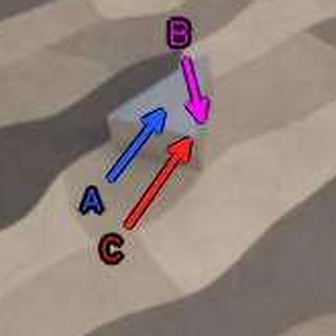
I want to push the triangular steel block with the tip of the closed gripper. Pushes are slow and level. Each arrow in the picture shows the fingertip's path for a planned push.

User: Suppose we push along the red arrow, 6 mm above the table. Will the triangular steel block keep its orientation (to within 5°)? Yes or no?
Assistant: No

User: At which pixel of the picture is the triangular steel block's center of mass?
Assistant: (174, 117)

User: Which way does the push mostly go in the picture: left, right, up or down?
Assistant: up

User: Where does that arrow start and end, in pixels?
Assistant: From (128, 225) to (187, 141)
